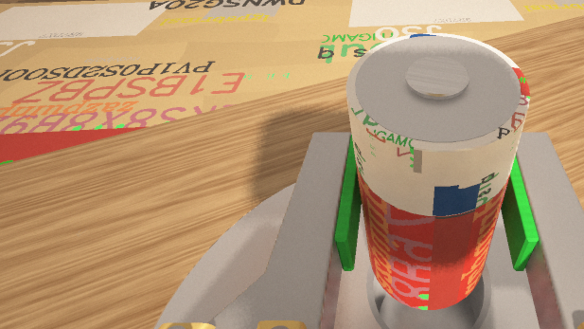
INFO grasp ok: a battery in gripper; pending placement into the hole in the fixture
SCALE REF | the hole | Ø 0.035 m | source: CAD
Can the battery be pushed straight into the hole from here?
Not yet. Tilt the battery's back end 4 deg farther from the camera, pivoting on its lower end. Move the battery 0.8 mm right. Then guide it straight in.

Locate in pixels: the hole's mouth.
[428, 278]

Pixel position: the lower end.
[426, 245]

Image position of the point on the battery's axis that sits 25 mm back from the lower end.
[430, 194]

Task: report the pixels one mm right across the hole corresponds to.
3.2

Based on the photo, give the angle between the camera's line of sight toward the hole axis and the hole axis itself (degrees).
27

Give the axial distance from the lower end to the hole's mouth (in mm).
18.4

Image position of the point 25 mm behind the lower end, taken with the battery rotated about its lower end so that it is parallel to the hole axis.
[428, 188]
